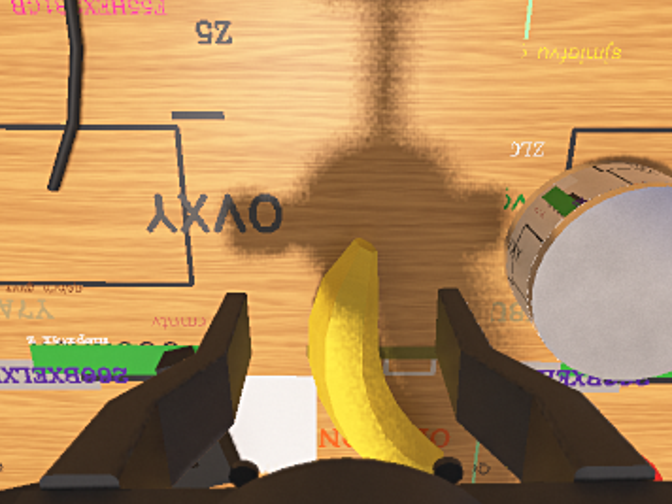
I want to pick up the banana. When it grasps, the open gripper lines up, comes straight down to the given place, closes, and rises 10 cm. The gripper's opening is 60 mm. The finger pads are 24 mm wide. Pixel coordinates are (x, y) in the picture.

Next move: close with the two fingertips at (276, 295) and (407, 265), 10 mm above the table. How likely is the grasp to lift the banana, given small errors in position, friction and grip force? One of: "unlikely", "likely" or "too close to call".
too close to call
